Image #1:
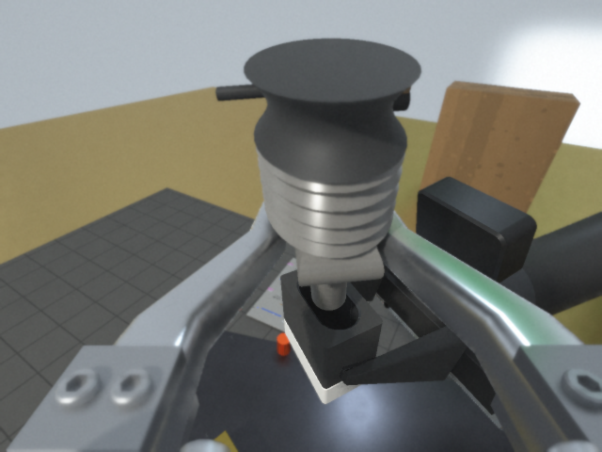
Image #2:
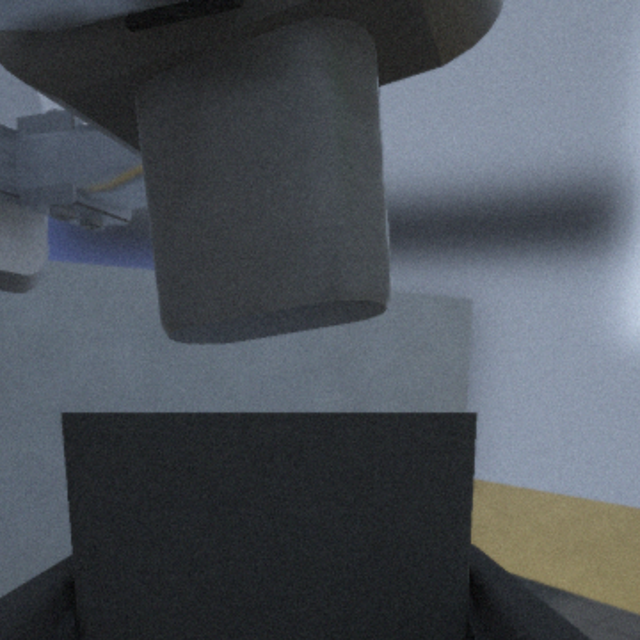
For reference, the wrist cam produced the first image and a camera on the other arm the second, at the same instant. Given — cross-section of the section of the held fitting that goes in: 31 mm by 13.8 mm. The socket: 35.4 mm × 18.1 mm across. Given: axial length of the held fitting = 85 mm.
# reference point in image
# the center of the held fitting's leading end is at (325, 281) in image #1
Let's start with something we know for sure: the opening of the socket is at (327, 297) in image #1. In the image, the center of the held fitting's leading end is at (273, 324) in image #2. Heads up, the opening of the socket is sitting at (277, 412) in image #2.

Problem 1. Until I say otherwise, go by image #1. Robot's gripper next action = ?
Tilt the held fitting's back end 6.1° away from the viewer, pivoting on its tip. Roll it 21.6° anticlockwise, as seen from its back end. Then slide it straight in.
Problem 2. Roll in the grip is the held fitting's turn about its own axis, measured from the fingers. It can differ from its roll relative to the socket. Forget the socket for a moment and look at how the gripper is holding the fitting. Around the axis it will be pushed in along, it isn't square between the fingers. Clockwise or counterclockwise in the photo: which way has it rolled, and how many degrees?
counterclockwise, 5.1 degrees
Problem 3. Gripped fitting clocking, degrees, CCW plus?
+5.1°
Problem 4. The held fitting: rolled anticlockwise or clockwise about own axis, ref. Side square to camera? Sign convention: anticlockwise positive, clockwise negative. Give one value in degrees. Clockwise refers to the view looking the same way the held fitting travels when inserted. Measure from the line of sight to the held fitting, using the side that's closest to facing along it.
8.7
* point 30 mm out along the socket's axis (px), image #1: (329, 244)
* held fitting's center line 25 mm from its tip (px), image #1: (326, 238)
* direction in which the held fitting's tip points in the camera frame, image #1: [0.04, 0.76, 0.65]
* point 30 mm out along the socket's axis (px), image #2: (273, 156)
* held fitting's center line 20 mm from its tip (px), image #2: (258, 157)
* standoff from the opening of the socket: 11.0 mm
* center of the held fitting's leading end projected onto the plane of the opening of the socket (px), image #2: (275, 412)
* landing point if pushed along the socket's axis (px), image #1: (325, 298)
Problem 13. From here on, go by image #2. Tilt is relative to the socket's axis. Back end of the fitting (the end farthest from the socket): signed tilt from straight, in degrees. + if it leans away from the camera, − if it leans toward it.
4.0°
